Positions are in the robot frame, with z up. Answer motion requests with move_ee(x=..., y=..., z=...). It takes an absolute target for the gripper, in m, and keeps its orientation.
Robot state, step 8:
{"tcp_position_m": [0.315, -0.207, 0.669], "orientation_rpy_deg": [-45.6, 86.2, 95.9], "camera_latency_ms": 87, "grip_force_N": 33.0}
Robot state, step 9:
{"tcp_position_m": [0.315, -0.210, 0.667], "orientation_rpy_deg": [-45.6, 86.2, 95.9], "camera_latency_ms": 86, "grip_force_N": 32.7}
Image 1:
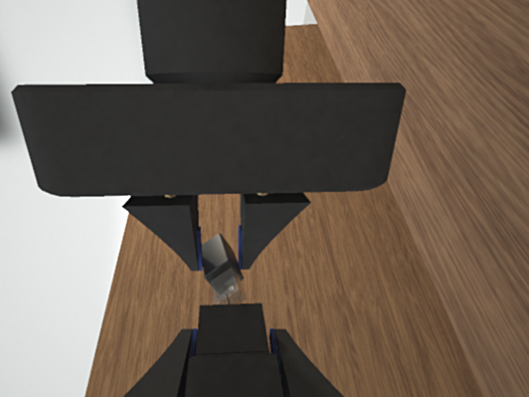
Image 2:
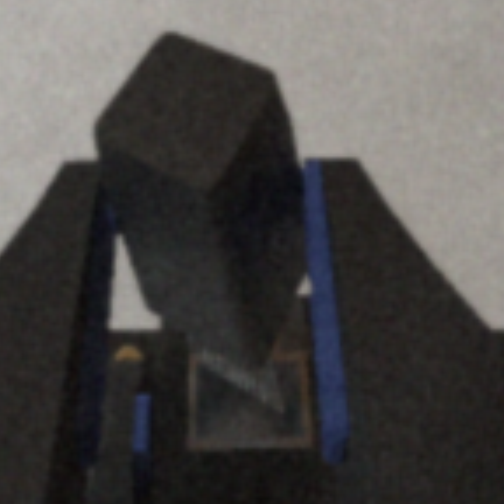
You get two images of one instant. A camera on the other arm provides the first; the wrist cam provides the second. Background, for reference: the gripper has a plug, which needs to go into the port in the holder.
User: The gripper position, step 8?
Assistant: [0.315, -0.207, 0.669]
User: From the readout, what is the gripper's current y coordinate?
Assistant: -0.210
